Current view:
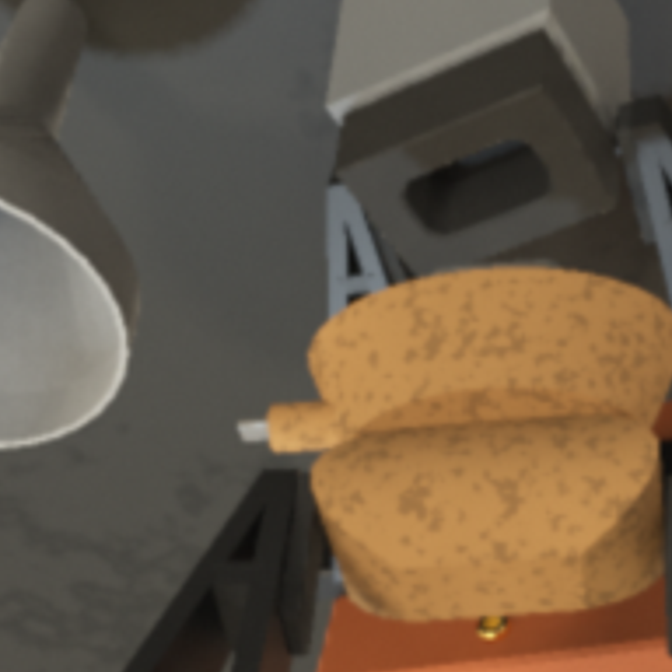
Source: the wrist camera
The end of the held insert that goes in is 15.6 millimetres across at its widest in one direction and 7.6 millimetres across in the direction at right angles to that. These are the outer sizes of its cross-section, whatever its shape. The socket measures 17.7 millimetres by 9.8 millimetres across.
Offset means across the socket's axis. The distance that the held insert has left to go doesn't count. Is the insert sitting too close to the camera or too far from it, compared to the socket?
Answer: Too close

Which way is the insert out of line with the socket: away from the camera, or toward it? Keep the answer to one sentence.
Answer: It is out of line toward the camera.

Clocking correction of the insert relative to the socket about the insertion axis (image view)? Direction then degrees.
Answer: CCW 22 deg

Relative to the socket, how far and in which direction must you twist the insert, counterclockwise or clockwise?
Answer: Twist it 22° counterclockwise.

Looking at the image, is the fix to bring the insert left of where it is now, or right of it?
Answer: The fix is to bring it left.

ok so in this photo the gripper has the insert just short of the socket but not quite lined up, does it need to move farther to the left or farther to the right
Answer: farther to the left

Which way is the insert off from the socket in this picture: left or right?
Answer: right

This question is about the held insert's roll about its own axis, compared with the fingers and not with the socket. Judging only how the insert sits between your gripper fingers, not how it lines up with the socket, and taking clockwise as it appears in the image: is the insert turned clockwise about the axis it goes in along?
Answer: No

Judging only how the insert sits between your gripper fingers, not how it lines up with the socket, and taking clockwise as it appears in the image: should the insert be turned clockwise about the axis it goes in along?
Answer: Yes

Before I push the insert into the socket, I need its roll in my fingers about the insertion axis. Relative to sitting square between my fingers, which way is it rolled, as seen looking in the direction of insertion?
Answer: Counterclockwise
